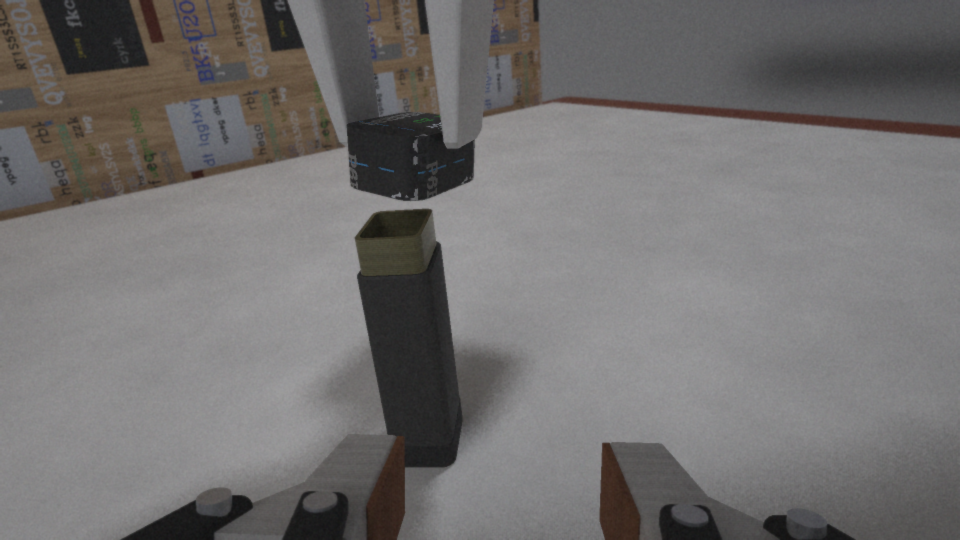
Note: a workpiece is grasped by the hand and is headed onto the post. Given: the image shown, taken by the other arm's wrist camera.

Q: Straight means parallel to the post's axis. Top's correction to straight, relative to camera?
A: 2° away from the camera.

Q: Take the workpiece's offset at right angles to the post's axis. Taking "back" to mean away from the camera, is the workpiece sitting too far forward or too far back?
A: too far forward

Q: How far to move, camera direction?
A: 3 mm away from the camera.

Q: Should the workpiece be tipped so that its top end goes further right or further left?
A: left

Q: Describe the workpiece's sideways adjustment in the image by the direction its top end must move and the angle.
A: Left, 7°

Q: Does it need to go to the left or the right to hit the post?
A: left

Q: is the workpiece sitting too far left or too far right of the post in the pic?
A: too far right

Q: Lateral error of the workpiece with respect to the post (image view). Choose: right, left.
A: Right
